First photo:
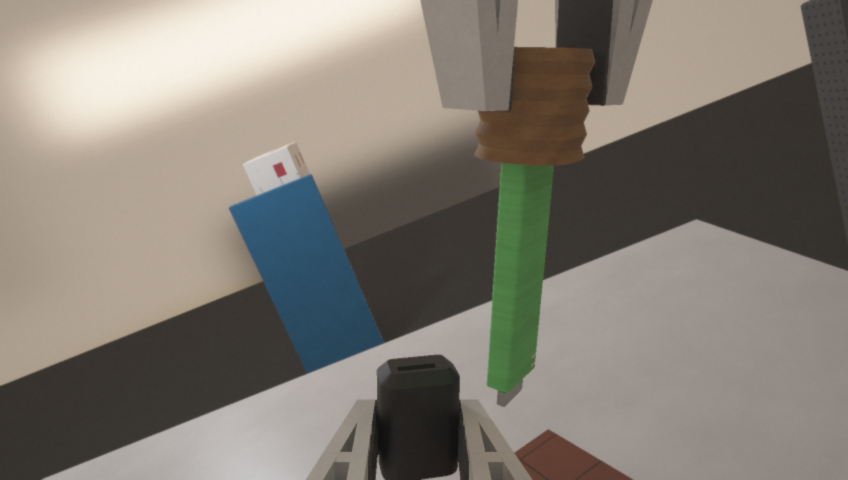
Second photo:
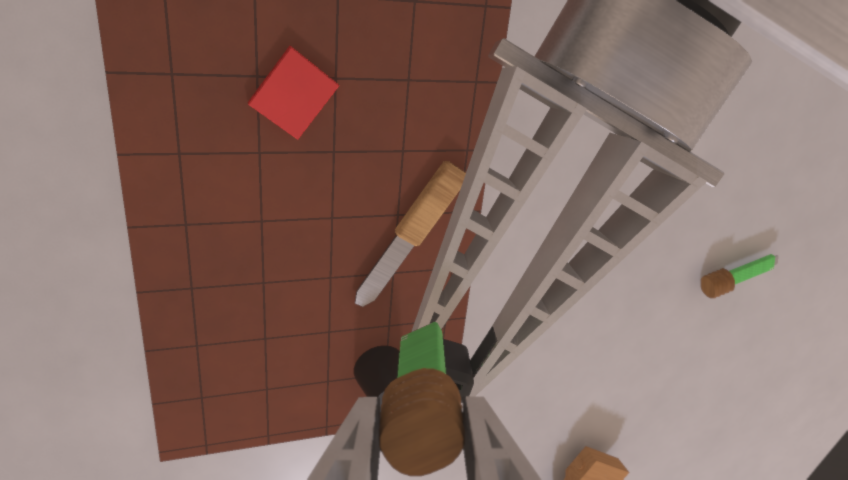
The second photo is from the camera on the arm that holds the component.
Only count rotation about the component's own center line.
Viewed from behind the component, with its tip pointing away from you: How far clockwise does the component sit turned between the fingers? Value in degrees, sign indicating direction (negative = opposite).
-25.4
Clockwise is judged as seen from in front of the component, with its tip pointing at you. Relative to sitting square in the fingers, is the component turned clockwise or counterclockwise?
Clockwise
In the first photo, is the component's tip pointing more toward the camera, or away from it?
Away
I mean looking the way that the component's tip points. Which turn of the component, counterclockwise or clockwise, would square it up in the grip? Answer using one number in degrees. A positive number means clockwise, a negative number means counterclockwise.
+25.4
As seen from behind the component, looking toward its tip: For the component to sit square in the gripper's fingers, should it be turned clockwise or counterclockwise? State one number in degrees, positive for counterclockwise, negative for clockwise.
-25.4
